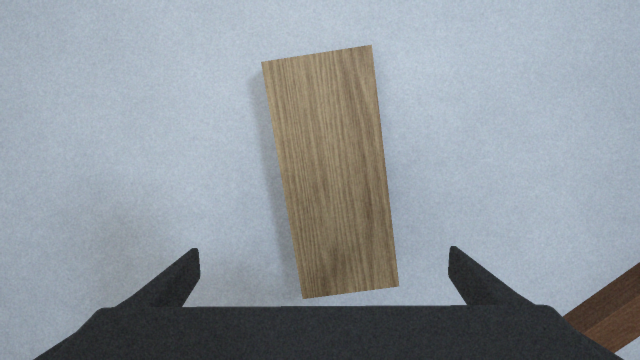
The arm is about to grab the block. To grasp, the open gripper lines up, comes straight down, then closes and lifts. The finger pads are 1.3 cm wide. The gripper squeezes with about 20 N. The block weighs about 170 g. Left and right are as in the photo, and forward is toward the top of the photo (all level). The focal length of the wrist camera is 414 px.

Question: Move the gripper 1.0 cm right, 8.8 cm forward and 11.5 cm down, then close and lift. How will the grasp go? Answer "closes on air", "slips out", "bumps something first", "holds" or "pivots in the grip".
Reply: slips out
